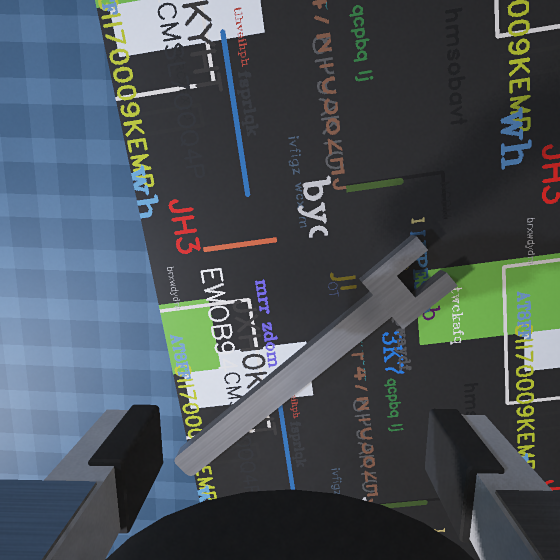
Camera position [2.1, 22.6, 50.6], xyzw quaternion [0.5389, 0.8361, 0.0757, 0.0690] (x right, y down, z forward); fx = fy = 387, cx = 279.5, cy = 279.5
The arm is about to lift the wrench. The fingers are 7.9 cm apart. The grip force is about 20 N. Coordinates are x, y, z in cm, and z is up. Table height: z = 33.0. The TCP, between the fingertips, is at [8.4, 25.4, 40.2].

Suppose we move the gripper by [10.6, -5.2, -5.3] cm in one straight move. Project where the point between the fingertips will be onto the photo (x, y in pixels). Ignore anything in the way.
[102, 507]

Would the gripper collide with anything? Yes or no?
No

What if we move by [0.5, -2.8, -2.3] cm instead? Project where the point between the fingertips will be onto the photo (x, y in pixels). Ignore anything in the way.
[216, 379]
